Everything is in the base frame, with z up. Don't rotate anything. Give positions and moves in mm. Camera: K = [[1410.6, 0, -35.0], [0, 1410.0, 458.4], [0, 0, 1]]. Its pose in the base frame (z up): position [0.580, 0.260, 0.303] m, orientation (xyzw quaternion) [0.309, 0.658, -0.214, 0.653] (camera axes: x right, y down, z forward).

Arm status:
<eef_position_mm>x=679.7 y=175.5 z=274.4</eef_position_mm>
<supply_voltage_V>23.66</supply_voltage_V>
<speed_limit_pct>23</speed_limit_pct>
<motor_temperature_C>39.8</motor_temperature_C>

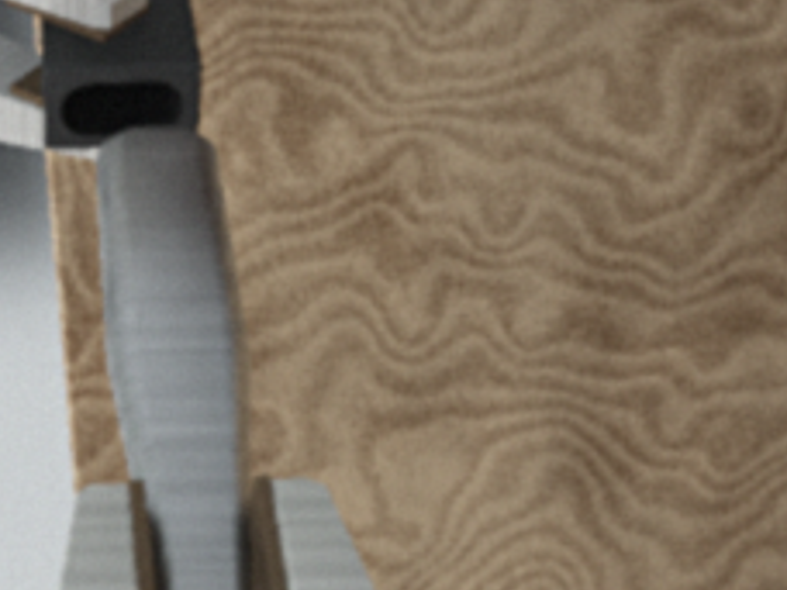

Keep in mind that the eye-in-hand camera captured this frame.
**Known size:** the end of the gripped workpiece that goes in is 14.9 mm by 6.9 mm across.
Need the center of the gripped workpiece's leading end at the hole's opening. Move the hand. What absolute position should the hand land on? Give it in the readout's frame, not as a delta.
x=681.4 y=165.3 z=276.4
